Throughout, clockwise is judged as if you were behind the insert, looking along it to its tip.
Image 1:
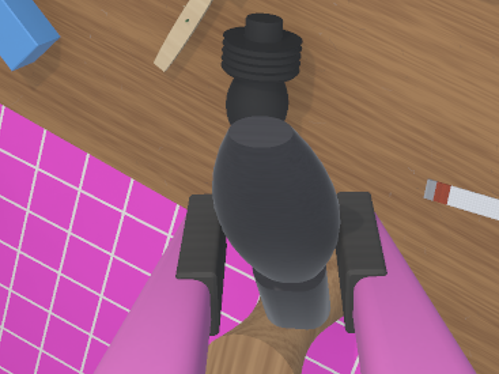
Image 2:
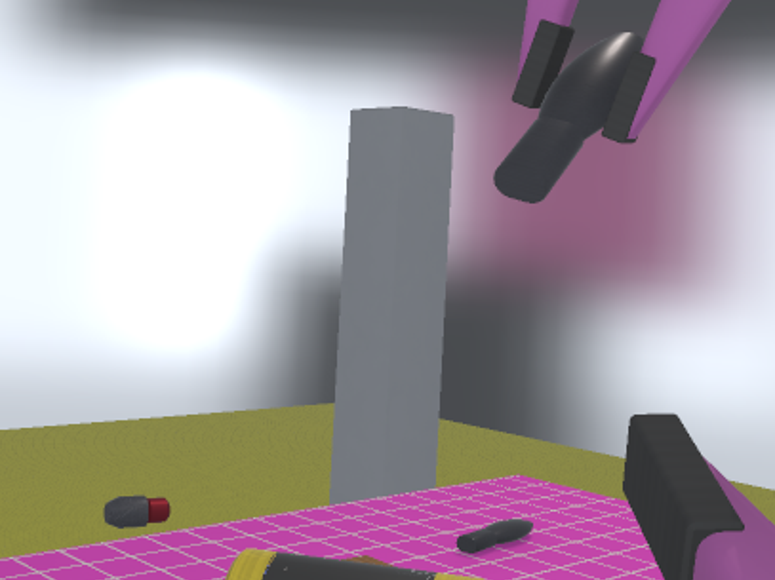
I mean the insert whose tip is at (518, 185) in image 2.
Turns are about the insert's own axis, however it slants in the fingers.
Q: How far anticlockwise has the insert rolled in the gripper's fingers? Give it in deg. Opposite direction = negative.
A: -6

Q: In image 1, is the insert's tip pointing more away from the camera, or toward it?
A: Away
